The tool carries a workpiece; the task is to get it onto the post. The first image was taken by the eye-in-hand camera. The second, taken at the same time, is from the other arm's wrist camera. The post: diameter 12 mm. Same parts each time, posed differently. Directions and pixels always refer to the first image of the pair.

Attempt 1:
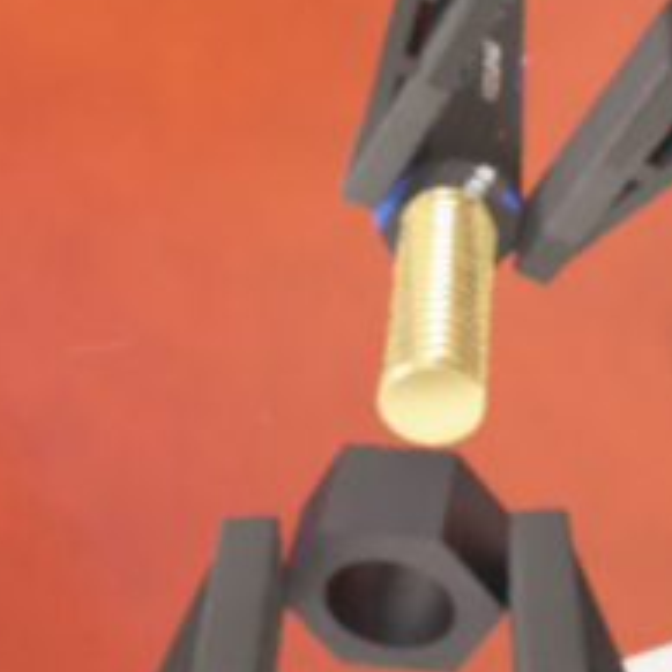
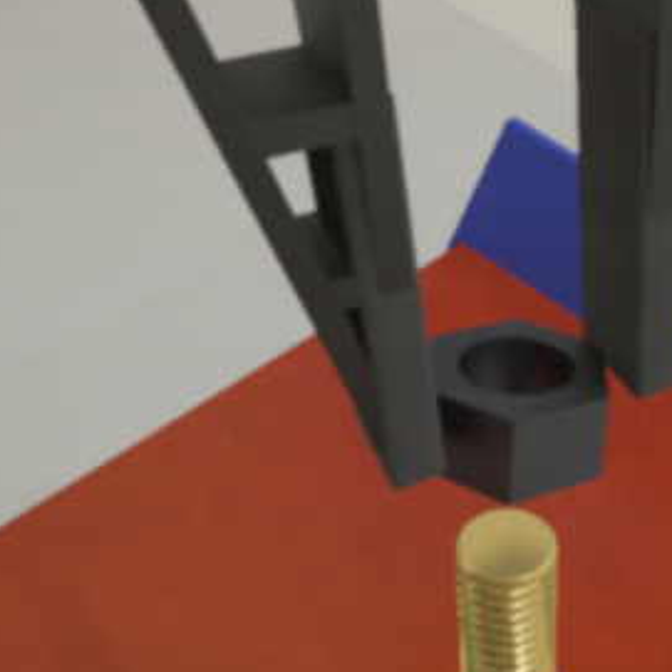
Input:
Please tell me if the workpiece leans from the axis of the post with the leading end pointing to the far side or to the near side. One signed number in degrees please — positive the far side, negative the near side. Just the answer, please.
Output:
-4
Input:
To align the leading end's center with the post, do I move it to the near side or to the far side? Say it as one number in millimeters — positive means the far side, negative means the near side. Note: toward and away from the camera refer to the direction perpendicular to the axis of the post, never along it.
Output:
-1.1
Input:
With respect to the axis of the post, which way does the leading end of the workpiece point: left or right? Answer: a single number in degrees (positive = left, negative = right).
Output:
-5
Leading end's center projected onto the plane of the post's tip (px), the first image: (420, 411)
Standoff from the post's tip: 13.2 mm

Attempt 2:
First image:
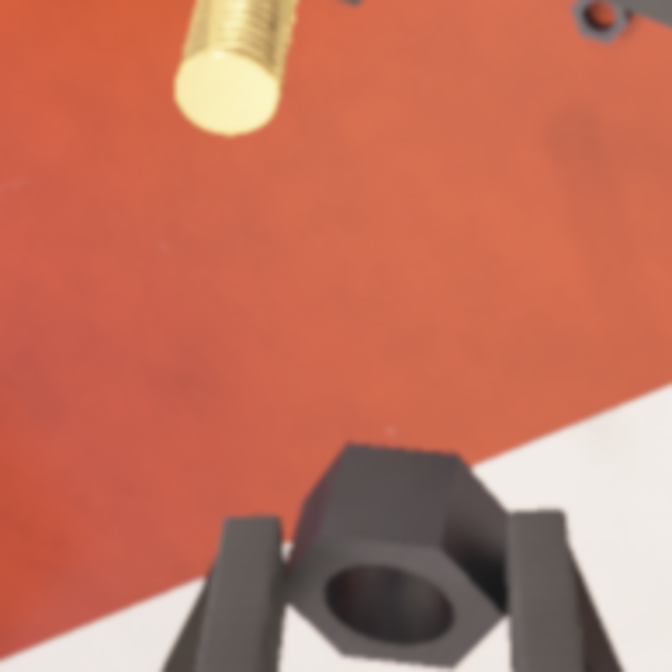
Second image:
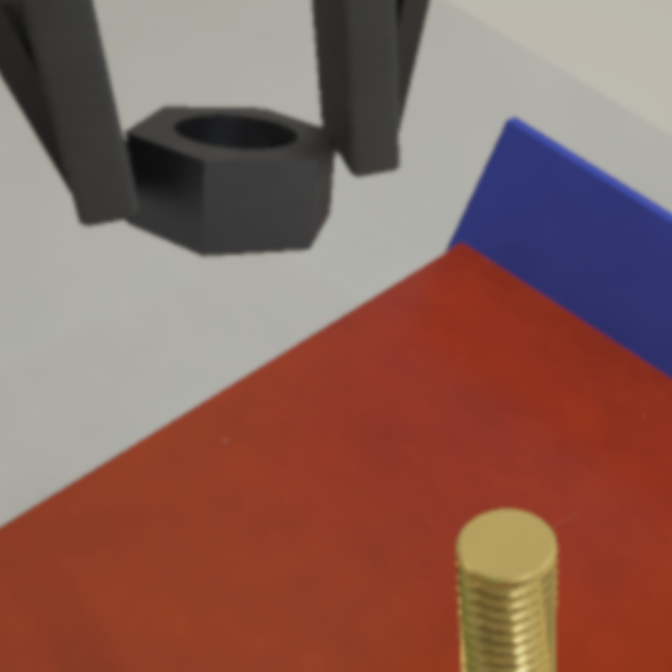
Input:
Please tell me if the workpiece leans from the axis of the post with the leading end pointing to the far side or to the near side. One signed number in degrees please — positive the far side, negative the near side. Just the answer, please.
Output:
-3
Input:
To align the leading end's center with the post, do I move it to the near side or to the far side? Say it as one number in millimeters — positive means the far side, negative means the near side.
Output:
-22.2
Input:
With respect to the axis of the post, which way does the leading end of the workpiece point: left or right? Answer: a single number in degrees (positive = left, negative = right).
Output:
-11
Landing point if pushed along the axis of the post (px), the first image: (414, 255)
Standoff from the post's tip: 35.2 mm
